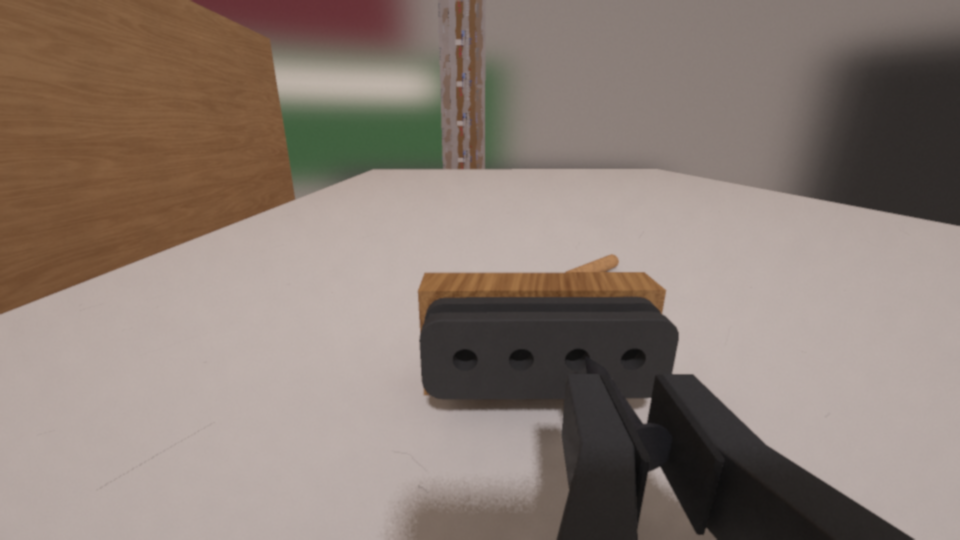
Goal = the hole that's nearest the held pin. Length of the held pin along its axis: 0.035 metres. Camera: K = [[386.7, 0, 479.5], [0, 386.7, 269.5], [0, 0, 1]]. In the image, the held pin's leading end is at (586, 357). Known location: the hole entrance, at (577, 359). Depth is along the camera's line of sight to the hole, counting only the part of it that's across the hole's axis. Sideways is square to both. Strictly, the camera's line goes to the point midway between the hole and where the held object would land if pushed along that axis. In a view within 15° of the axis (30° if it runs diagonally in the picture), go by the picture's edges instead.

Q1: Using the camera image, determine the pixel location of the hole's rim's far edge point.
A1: (581, 369)
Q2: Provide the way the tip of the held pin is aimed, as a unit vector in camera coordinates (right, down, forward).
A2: [-0.09, -0.33, 0.94]
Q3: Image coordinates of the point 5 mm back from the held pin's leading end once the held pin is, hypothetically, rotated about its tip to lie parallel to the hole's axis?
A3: (591, 367)
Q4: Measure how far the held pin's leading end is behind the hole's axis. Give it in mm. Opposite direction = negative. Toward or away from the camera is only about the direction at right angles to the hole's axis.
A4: -5.3
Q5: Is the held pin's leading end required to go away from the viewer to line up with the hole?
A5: Yes
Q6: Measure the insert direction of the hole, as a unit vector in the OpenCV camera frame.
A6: [-0.01, -0.33, 0.94]
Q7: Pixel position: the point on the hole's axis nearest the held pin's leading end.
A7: (584, 375)
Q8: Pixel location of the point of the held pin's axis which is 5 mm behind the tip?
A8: (592, 367)
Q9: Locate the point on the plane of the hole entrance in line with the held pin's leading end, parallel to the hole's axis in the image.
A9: (579, 342)
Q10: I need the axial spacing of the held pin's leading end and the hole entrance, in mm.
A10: 8.3
